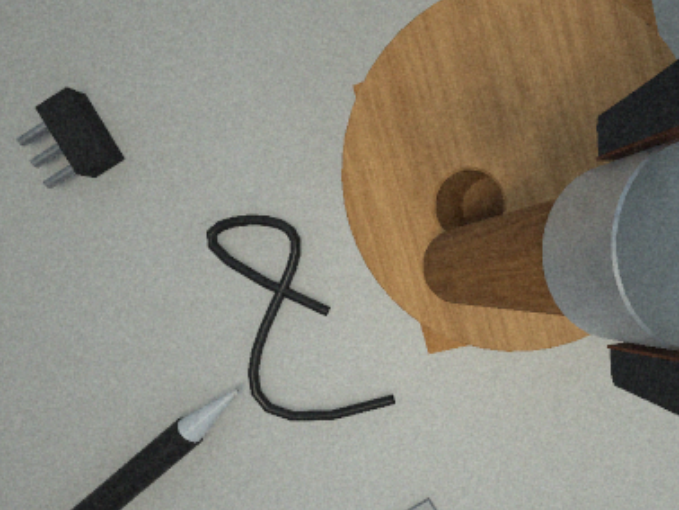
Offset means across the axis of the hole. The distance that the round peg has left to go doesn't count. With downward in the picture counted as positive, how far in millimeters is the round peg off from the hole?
+21.9 mm

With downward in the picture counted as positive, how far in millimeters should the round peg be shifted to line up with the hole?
-21.9 mm

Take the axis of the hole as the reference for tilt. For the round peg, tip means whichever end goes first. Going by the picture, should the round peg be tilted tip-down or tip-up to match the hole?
tip-up

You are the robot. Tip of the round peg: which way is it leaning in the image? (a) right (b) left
b

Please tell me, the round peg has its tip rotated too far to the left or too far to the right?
Too far to the left.

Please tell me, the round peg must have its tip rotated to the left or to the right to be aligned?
To the right.
